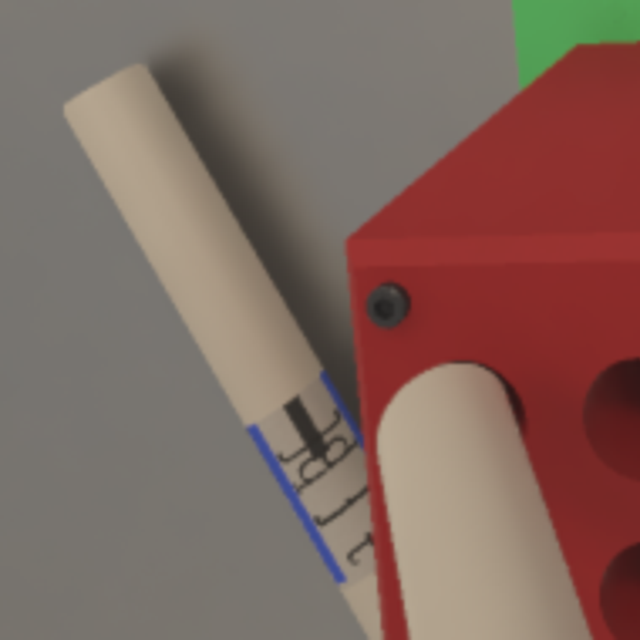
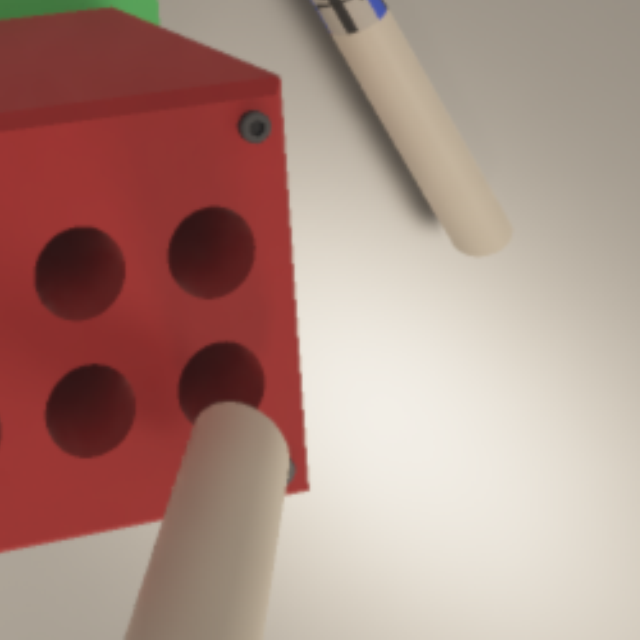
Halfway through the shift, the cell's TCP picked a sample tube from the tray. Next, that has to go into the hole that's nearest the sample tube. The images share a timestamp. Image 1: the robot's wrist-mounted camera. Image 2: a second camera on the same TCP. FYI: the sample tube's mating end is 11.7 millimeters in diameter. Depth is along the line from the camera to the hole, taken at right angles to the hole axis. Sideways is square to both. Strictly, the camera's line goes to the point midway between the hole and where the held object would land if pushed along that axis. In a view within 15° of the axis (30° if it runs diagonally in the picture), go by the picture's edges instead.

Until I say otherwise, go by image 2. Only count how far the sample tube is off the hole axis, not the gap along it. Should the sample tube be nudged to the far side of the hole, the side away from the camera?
No
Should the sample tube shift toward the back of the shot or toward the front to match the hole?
Toward the front
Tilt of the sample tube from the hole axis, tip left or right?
Right
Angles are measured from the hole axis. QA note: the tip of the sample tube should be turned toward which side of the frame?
Left
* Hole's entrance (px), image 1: (467, 421)
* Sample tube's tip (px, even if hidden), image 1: (442, 421)
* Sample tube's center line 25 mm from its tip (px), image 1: (487, 592)
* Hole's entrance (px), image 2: (221, 387)
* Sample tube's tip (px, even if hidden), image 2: (240, 445)
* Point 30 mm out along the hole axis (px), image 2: (359, 536)
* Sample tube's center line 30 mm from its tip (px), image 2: (202, 604)
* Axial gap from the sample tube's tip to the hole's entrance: 6.4 mm
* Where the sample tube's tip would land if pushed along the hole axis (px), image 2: (216, 417)
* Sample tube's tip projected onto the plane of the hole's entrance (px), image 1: (474, 382)
